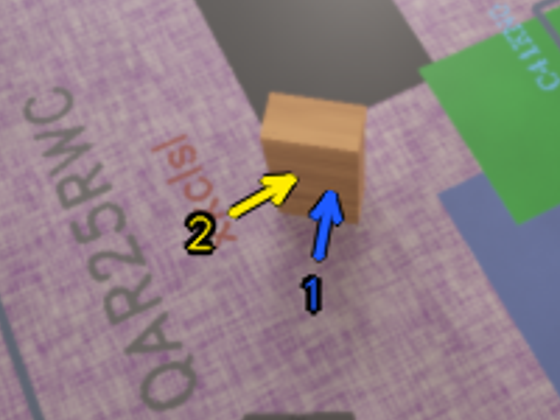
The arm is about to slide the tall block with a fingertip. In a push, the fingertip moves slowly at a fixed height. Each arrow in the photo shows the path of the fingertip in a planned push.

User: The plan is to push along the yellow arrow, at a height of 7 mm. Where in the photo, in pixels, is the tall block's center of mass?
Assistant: (318, 164)

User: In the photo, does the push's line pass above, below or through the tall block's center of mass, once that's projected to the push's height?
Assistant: Above it

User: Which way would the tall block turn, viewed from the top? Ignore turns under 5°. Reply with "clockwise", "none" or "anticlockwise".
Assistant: clockwise
